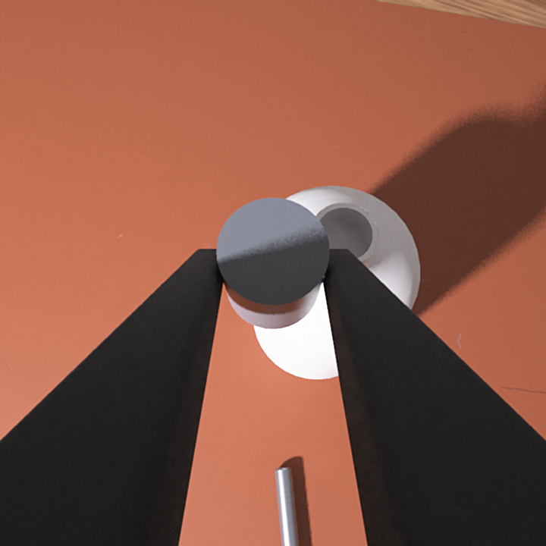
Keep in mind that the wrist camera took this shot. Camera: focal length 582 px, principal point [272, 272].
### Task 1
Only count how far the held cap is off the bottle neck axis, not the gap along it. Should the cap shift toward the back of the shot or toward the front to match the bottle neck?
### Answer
Toward the back
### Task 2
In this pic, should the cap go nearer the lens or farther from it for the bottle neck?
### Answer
Farther
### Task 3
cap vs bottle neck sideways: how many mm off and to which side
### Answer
17 mm, left
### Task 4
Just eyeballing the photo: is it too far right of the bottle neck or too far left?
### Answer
It's too far left.
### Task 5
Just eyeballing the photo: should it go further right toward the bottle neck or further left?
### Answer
It should go further right.
